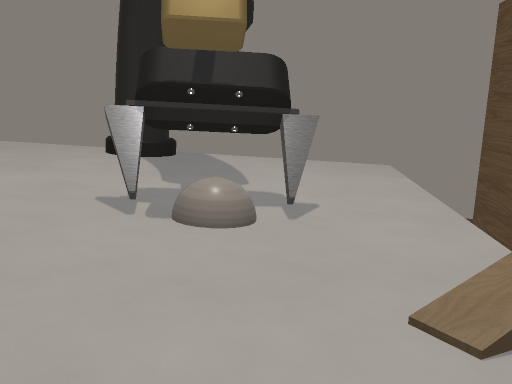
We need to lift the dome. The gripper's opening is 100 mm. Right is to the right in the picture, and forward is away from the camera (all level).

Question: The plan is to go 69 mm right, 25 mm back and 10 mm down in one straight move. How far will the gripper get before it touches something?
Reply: About 28 mm
